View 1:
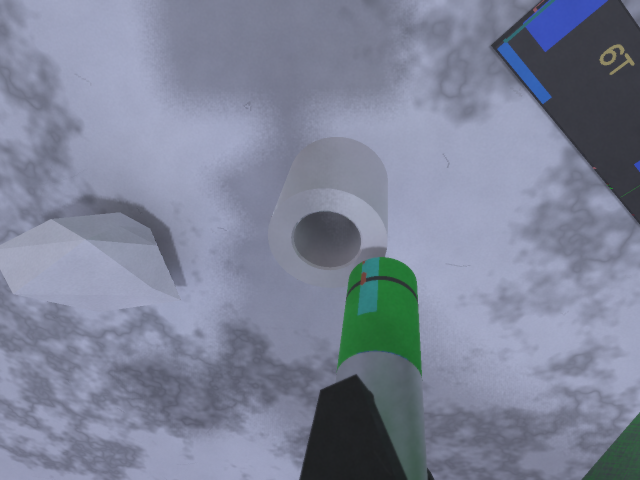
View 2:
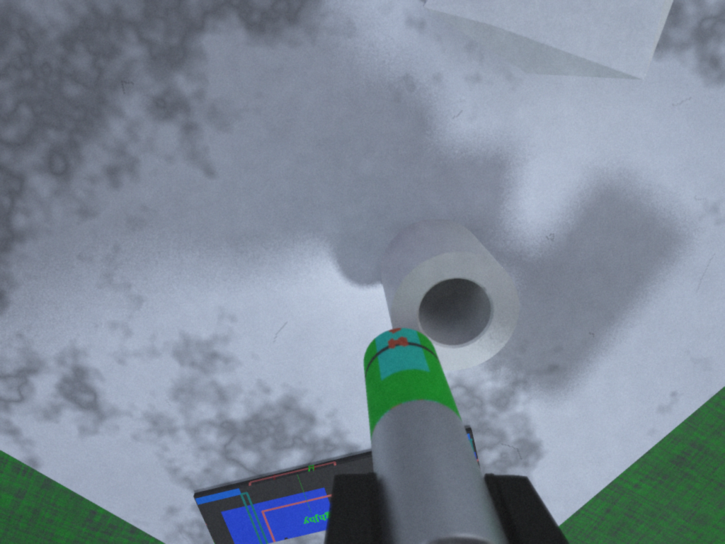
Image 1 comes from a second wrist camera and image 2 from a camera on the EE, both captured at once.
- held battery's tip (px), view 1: [382, 283]
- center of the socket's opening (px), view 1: [326, 241]
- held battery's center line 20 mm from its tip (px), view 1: [380, 338]
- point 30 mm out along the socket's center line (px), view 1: [312, 317]
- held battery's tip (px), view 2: [400, 360]
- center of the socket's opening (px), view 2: [455, 313]
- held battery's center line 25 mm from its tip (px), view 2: [413, 418]
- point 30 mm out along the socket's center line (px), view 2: [485, 372]
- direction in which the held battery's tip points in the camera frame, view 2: [-0.04, -0.32, 0.95]
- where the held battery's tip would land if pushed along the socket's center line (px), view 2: [397, 347]
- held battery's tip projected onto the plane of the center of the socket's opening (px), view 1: [382, 266]
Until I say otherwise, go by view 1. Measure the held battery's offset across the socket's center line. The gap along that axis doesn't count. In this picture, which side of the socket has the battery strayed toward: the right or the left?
It has strayed toward the right.
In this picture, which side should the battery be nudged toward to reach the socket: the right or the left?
It should be nudged toward the left.
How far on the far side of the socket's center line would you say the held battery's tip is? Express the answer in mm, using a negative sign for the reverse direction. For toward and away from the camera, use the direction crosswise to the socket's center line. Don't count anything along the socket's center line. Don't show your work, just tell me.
6.7
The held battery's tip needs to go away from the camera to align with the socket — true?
no
